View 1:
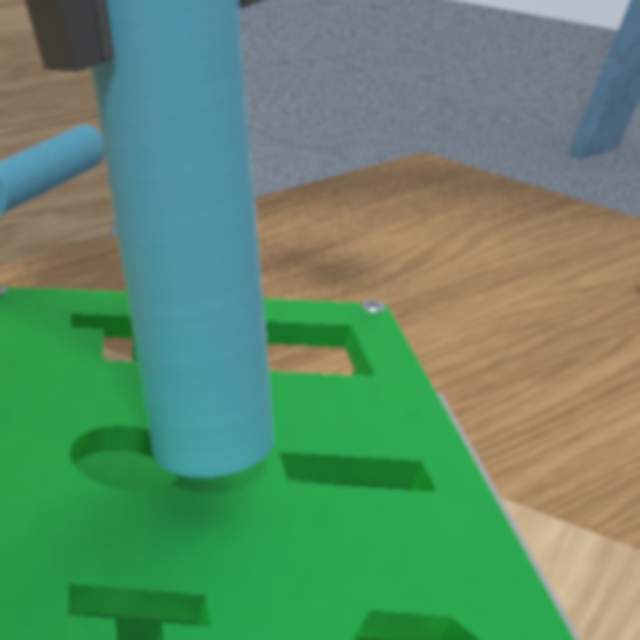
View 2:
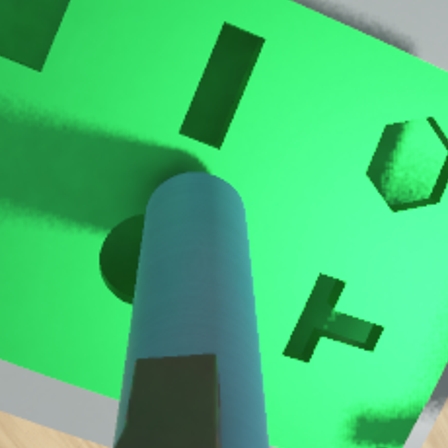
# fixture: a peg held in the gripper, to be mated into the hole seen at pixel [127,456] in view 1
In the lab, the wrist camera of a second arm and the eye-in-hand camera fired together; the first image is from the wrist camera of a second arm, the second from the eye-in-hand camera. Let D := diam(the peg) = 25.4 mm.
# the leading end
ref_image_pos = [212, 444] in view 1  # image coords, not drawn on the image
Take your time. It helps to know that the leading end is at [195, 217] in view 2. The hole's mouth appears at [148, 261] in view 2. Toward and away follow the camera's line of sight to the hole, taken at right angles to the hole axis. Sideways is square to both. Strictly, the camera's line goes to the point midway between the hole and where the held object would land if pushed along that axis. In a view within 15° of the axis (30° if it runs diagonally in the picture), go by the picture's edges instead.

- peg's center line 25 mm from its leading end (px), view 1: [199, 341]
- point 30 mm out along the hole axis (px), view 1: [145, 338]
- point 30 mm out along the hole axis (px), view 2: [159, 299]
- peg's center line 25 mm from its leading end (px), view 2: [194, 268]
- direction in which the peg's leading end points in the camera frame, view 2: [0.05, -0.30, 0.95]
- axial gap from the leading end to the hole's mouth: 8 mm
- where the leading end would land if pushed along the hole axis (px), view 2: [191, 210]
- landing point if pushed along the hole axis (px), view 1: [205, 474]

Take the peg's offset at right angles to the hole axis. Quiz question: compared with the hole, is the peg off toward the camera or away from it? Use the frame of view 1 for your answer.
Toward it

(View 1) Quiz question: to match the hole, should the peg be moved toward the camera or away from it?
Away from it

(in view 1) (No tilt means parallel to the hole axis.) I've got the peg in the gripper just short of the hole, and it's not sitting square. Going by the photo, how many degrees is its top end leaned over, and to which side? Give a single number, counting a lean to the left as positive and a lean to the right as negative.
15.7°
